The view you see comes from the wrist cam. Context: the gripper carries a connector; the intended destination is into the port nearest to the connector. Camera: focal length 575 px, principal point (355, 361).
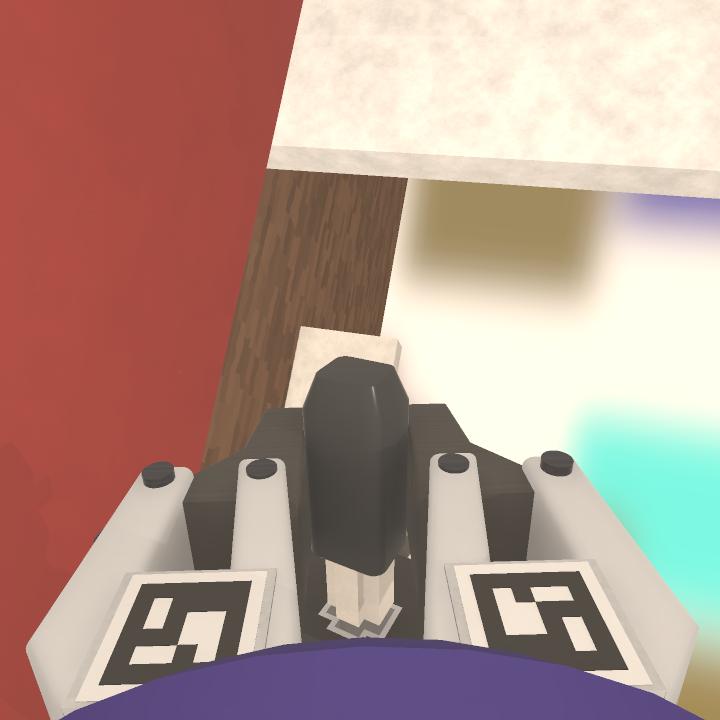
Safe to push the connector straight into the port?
Yes. It's lined up and straight, so push it straight in.
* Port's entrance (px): (360, 611)
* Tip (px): (360, 603)
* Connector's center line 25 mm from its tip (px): (358, 502)
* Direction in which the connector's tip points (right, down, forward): [0.02, 0.92, 0.40]
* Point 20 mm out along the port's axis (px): (358, 532)
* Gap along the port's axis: 2.0 mm
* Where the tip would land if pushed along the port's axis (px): (361, 611)
